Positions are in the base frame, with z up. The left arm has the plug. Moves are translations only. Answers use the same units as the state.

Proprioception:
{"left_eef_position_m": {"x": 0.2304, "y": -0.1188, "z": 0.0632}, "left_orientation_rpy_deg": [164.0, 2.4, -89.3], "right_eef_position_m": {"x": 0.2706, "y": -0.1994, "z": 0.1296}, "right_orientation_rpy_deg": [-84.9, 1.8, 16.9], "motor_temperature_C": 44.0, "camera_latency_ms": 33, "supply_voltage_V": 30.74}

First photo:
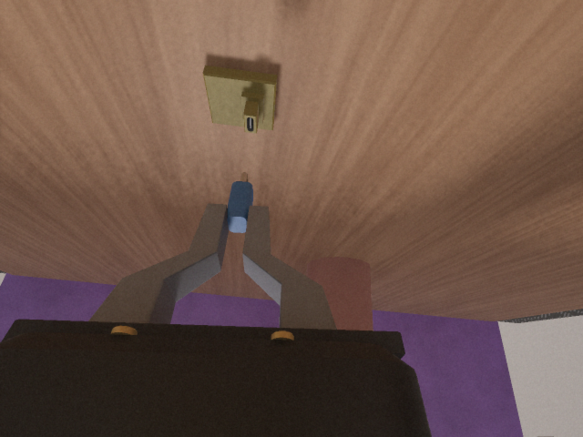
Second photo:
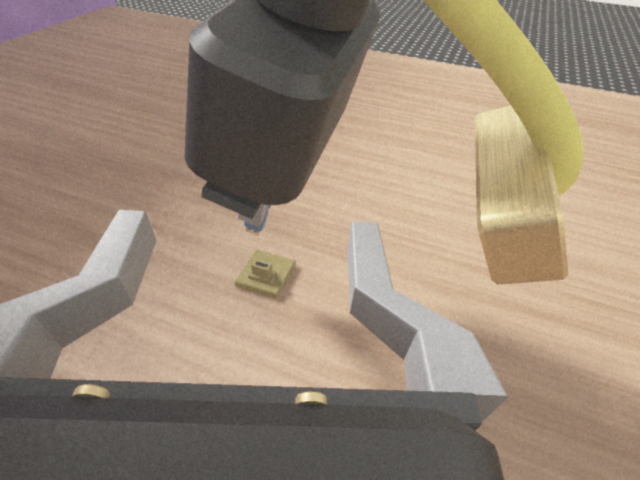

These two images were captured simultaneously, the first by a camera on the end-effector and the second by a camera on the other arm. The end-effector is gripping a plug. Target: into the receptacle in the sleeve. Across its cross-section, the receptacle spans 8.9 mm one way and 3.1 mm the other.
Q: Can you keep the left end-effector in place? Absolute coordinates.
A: {"x": 0.2304, "y": -0.1188, "z": 0.0632}
